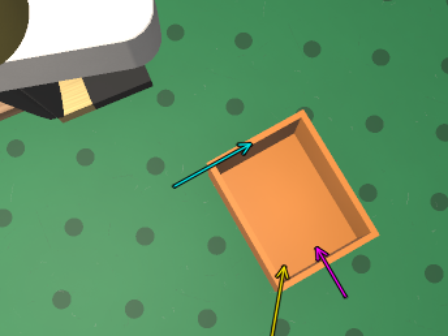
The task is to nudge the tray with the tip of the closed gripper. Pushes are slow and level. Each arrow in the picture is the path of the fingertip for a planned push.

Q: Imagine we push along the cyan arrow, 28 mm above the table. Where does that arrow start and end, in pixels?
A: From (174, 186) to (250, 144)

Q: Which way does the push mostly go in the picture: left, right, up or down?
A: right

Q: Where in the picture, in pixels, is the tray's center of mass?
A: (288, 204)

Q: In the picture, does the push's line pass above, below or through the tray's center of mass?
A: Above it

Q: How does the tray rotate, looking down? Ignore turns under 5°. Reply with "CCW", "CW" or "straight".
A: CW
